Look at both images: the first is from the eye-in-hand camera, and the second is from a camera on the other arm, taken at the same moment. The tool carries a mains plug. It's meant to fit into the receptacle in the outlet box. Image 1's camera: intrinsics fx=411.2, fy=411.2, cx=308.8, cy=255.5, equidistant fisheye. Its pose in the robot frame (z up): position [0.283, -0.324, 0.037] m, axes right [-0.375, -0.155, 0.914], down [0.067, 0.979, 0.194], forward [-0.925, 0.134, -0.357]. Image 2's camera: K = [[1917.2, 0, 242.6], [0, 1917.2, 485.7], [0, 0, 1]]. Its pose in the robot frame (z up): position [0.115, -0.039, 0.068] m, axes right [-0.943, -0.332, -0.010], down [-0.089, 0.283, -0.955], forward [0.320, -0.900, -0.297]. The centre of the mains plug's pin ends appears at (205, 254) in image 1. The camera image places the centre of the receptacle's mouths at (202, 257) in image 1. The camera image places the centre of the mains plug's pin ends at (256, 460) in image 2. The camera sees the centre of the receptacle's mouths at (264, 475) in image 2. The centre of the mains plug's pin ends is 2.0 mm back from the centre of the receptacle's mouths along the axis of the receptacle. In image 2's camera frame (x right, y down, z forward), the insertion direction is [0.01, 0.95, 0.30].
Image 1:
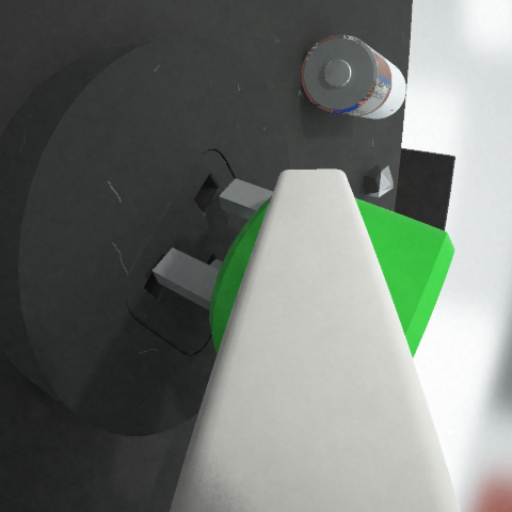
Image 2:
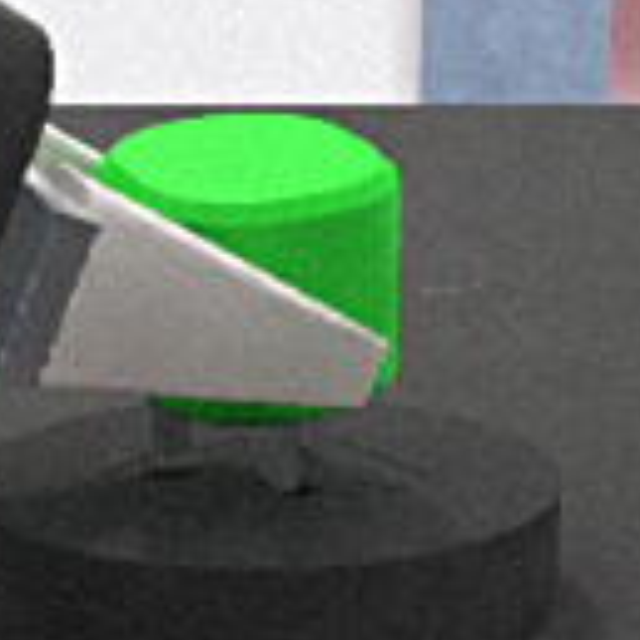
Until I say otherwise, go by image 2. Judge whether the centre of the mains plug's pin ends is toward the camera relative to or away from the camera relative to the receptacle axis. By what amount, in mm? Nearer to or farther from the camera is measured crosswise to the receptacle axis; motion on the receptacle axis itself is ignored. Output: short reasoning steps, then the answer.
Image 2: leading end at (256, 460), receptacle at (264, 475)
Image 1: leading end at (205, 254), receptacle at (202, 257)
Let g be the gap along the axis, d the offset away from image 2's camera, and s the offset to the right in image 2
s ≈ -1.2 mm
In image 2 it looks 2.3 mm out along the axis: 0.96 g + 0.29 d = 2.3
In image 1 it looks -0.7 mm across the axis (down is positive): -0.86 d - 0.52 s = -0.7
Solving: g = 1.9 mm, d = 1.5 mm
=> away, 1.5 mm
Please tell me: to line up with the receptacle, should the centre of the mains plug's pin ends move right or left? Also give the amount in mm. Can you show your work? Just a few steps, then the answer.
Leading end at (256, 460), receptacle at (264, 475)
Gap along the axis ≈ 2.0 mm
Pushed straight in, it lands at (256, 472)
Its miss has a component of 7.6 px left
Scale that way ≈ 6.45 px/mm
Offset = 7.6 / 6.45 = 1.2 mm
=> right, 1.2 mm
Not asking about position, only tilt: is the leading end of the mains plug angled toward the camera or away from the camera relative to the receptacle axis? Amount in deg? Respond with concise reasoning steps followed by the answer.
If it were straight, the mains plug would be seen about 74° from end-on
It's seen about 63° from end-on
Its back end leans 74 - 63 = 11° toward the camera, so its leading end points away from the camera
=> away, 11 degrees
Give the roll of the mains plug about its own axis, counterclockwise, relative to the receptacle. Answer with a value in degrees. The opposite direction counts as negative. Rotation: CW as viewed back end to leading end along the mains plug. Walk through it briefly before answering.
Across its leading end, its midline runs from (172, 480) to (337, 440)
Matched to the receptacle, that would run from (180, 487) to (329, 434)
So it's rolled about 10° clockwise
=> -10
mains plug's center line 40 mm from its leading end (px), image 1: (372, 329)
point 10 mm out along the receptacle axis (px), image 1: (239, 265)
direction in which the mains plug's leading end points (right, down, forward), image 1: [-0.88, -0.36, 0.30]
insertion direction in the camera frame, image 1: [-0.91, -0.19, 0.36]
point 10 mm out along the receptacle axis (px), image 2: (263, 412)
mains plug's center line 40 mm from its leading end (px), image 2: (247, 214)
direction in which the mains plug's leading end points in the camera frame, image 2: [0.04, 0.89, 0.46]
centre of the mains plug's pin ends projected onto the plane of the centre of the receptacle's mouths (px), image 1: (199, 253)
